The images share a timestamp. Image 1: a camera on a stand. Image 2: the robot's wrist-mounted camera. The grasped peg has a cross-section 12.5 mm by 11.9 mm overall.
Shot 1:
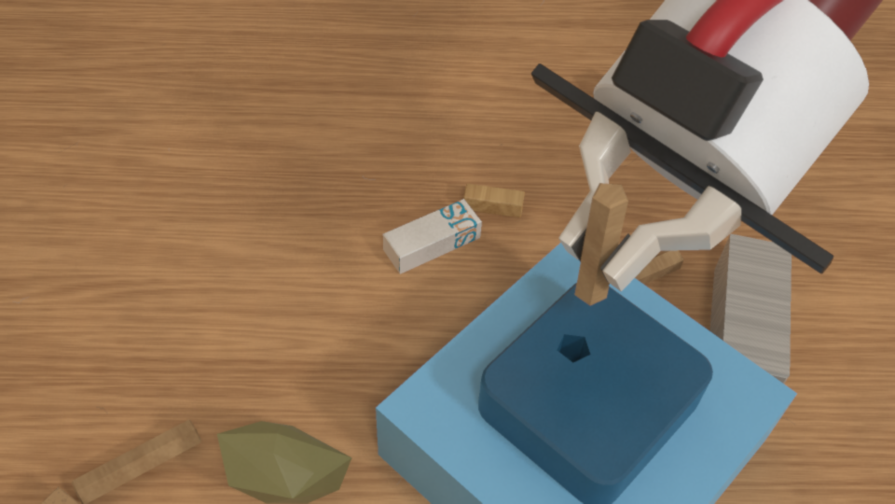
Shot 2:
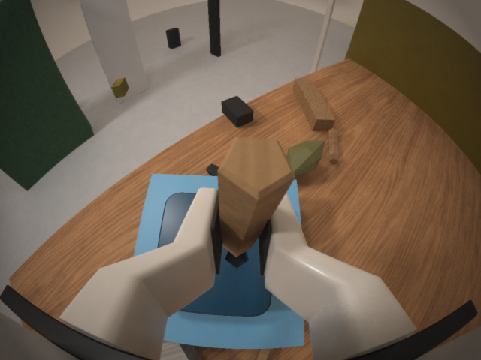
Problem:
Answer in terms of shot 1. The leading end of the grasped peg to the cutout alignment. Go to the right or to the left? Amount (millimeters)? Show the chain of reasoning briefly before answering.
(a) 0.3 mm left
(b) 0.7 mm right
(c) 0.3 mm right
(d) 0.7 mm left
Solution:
Bottom at (590, 293), cutout at (573, 347)
Gap along the axis ≈ 41.0 mm
Pushed straight in, it lands at (575, 347)
Its miss has a component of 1.6 px to the right
Scale that way ≈ 2.35 px/mm
Offset = 1.6 / 2.35 = 0.7 mm
=> d
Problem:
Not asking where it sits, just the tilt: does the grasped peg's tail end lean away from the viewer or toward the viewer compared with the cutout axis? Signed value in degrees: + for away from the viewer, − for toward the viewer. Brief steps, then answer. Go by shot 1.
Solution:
Bottom at (590, 293)
50 mm back along its center line: (607, 209)
If it were straight, that would be at (612, 213)
The difference has a component of 2.5 px away from the viewer
At about 2.13 px/mm, that's 2.5 / 2.13 = 1.2 mm
Its tail end leans asin(1.2 / 50) = 1° that way, so its bottom points toward the viewer
=> 1
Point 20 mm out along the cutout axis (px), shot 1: (580, 322)
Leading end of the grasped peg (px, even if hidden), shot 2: (236, 242)
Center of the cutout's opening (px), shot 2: (237, 255)
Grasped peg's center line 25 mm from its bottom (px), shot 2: (241, 224)
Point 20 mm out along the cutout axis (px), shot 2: (237, 250)
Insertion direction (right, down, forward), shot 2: [-0.03, 0.51, 0.86]
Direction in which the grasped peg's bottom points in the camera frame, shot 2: [-0.07, 0.50, 0.86]
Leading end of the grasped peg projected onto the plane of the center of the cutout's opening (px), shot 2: (236, 256)
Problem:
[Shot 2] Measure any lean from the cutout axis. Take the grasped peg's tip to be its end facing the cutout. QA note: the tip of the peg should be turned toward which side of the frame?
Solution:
Right
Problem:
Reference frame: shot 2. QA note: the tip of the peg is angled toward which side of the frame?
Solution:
Left
